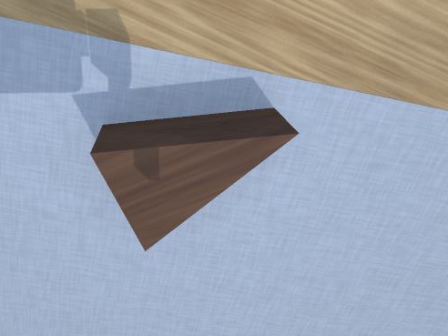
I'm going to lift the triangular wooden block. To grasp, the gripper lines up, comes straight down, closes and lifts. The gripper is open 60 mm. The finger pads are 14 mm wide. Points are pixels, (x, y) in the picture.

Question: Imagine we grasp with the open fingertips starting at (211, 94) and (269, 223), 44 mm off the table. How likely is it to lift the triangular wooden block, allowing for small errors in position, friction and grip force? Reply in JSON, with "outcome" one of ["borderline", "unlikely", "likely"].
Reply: {"outcome": "unlikely"}
